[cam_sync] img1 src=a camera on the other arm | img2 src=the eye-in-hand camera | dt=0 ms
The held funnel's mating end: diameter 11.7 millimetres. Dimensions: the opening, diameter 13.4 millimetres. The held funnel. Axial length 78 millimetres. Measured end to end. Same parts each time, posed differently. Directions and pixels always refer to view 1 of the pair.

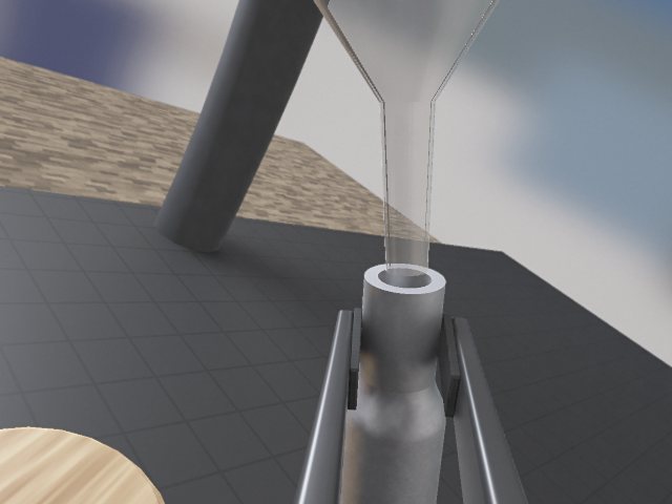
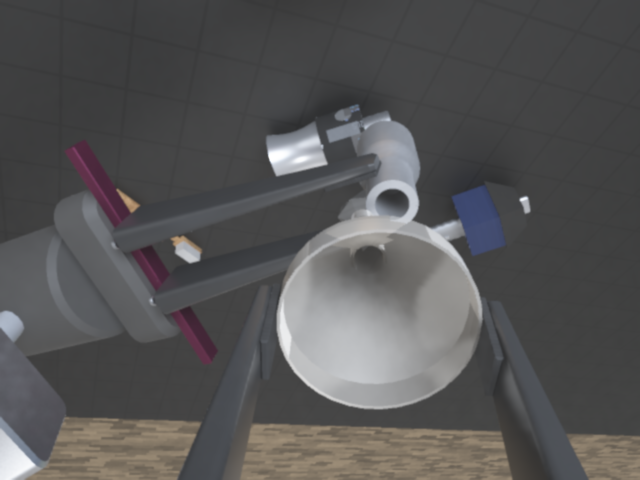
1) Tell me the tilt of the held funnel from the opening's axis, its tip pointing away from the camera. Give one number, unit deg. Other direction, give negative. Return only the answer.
-5
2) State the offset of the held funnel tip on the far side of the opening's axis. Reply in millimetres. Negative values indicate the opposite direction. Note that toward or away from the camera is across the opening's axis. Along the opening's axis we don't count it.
-12
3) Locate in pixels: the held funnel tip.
[406, 270]
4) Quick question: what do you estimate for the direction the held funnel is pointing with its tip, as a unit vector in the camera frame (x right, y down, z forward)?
[0.03, 0.97, 0.25]
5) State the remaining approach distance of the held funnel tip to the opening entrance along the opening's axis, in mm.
7 mm

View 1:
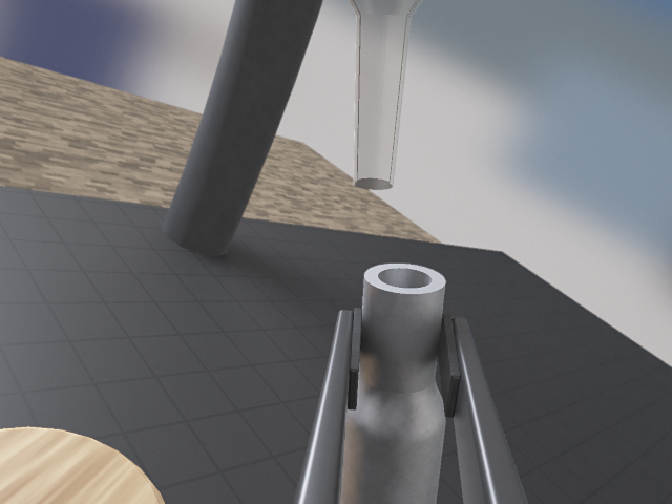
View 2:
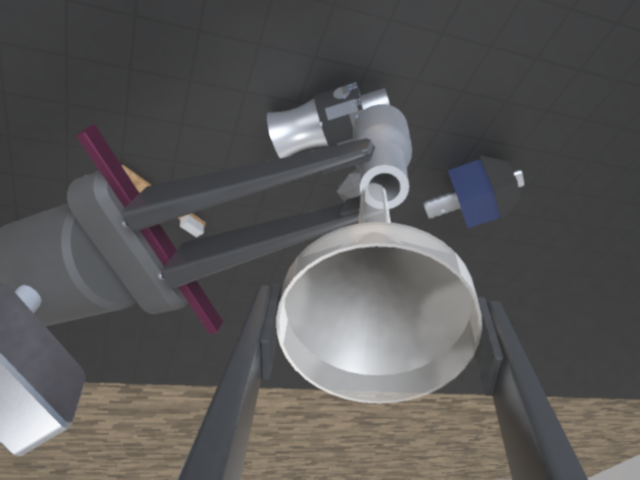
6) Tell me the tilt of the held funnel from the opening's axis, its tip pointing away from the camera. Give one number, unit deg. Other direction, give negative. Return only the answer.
0
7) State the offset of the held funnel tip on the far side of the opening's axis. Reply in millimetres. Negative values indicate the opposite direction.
-2
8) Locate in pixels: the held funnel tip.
[373, 185]
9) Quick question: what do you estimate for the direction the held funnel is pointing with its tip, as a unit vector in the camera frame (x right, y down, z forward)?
[-0.04, 0.94, 0.33]
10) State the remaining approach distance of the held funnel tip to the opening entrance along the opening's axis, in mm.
23 mm

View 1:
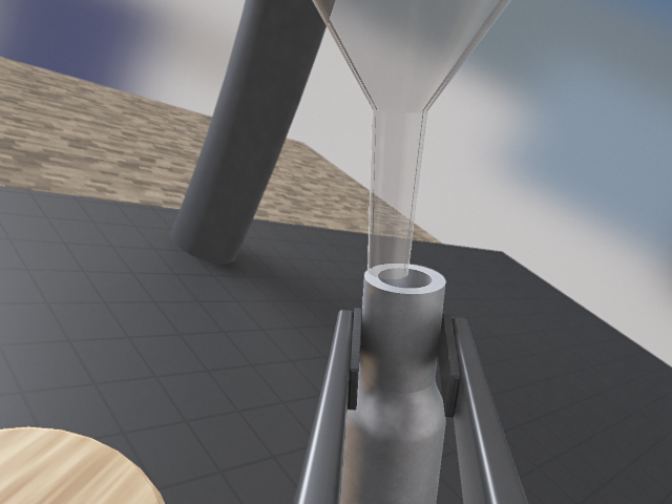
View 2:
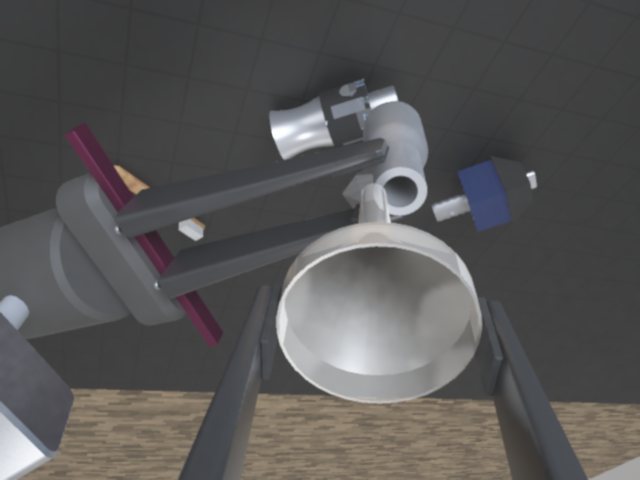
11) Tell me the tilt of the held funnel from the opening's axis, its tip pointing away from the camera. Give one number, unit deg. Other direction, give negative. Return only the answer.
0
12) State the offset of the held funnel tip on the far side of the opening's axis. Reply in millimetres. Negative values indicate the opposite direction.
-9
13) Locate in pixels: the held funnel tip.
[387, 271]
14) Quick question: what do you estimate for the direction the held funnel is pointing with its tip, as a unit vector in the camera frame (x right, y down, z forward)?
[-0.04, 0.94, 0.33]
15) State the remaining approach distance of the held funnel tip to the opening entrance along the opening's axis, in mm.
5 mm

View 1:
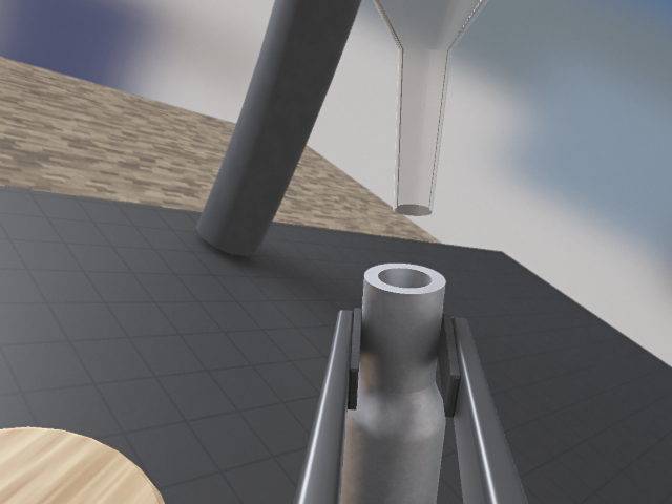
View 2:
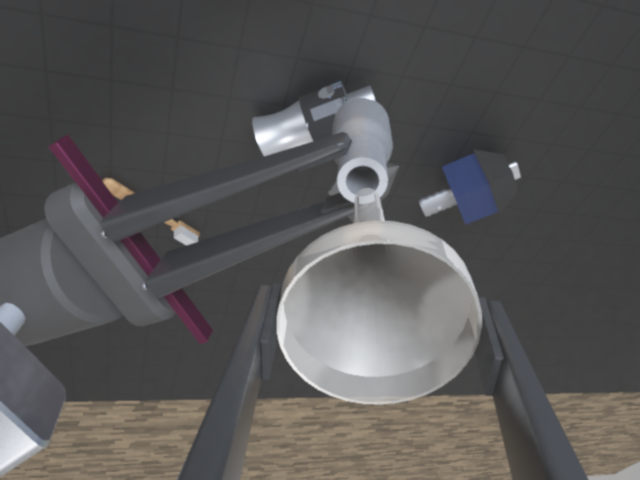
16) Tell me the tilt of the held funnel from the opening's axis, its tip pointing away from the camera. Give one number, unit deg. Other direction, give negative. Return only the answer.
-1
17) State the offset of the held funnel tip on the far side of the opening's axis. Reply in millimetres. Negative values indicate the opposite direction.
1
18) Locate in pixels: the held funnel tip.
[412, 211]
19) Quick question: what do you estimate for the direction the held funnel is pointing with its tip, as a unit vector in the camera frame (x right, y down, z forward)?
[-0.03, 0.95, 0.31]
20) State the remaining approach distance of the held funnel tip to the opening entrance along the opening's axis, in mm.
17 mm

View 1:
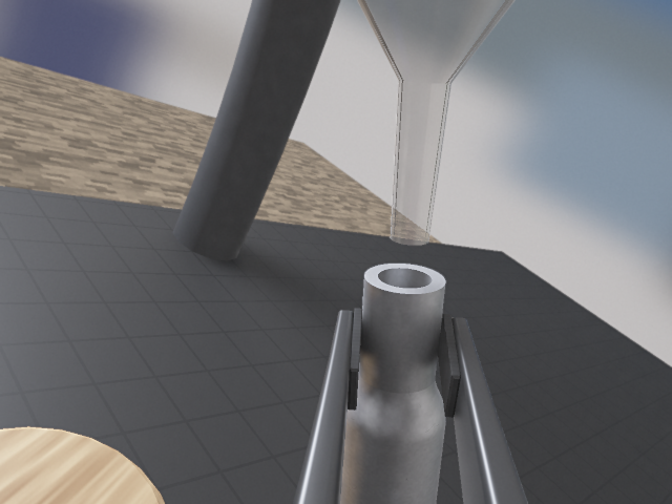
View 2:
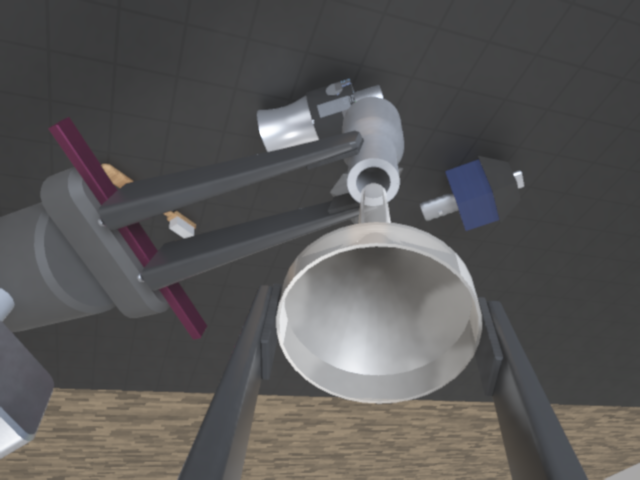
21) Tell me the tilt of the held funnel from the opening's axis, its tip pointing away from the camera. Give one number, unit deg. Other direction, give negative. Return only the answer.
0
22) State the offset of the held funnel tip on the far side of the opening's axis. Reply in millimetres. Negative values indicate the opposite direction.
0
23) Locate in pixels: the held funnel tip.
[409, 239]
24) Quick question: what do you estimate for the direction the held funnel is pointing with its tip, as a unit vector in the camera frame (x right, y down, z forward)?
[-0.05, 0.94, 0.34]
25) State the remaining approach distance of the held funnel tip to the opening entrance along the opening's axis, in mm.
10 mm

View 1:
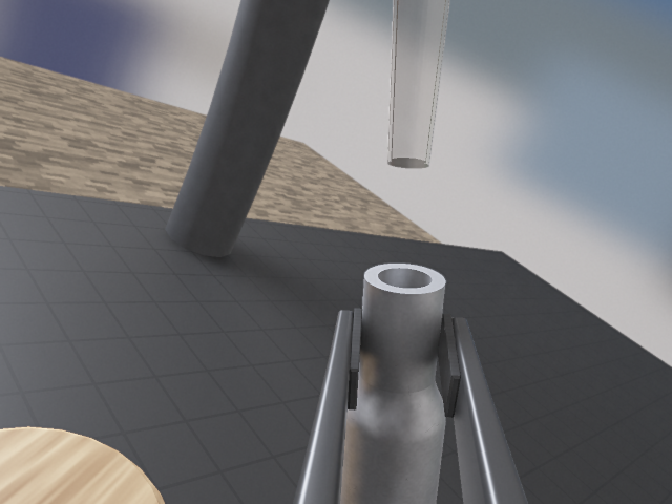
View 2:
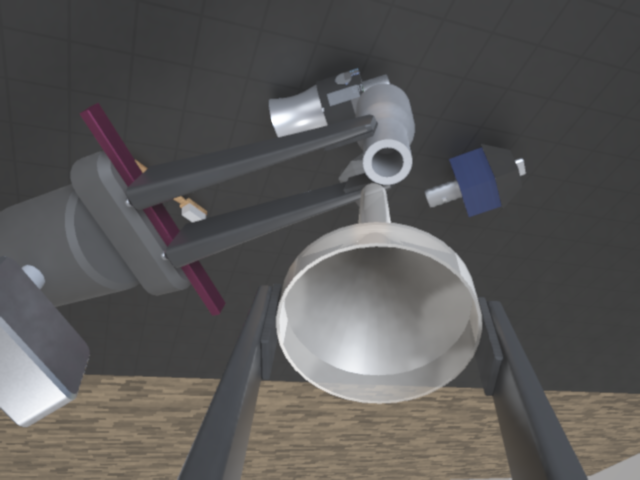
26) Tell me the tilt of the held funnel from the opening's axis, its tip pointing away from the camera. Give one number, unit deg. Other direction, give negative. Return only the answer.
0
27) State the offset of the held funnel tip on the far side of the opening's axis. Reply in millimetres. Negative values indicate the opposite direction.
-6
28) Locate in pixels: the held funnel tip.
[408, 164]
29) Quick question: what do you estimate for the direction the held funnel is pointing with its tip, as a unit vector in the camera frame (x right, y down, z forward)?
[-0.04, 0.94, 0.33]
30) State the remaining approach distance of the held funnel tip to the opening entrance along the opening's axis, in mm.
29 mm
